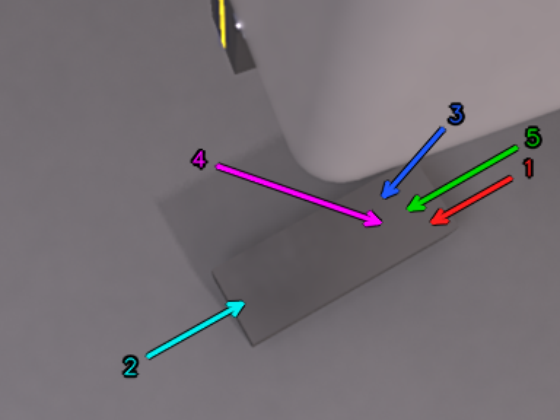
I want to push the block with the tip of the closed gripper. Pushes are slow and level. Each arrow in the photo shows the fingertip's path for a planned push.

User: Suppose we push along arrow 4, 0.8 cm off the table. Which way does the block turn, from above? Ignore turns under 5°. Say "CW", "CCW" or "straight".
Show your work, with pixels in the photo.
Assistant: The push goes from (218, 166) to (378, 222).
In the photo, it goes mostly right.
The center of mass is at (333, 252).
The push's line passes above the center of mass.
Pushing right, above the center of mass, turns it clockwise.
Answer: CW
